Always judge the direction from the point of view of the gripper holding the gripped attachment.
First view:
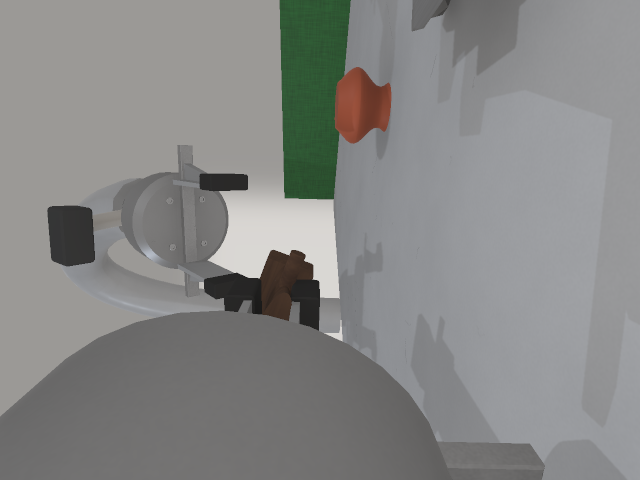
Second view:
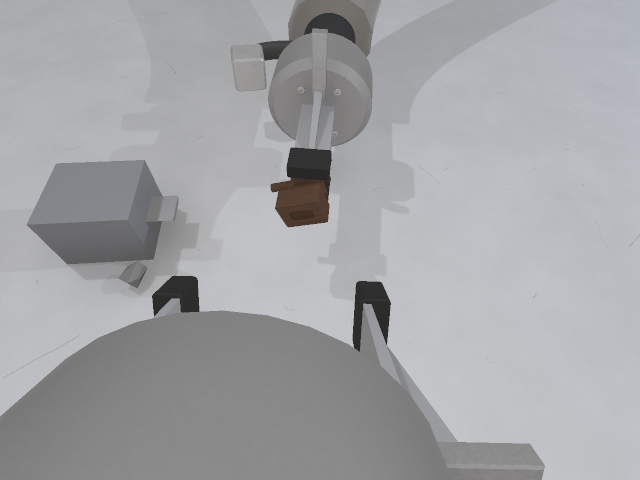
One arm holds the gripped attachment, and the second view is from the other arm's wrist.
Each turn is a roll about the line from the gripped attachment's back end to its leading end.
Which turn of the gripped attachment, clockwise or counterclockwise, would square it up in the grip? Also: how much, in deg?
Counterclockwise, 19.5°
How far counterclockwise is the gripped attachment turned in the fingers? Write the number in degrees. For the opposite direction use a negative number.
-19.5
